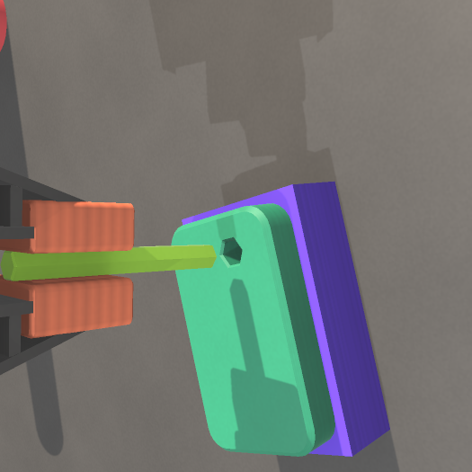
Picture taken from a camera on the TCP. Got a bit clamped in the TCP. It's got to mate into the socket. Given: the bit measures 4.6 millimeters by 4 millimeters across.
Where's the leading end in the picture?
(209, 256)

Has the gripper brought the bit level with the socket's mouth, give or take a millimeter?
no

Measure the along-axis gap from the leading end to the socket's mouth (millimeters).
5.6 mm

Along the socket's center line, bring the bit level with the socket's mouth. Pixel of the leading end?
(230, 252)

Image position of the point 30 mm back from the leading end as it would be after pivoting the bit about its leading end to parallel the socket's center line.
(57, 284)

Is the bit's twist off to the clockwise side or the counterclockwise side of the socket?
clockwise

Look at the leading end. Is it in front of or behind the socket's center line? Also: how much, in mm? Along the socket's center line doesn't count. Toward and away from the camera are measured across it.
behind, 0.1 mm
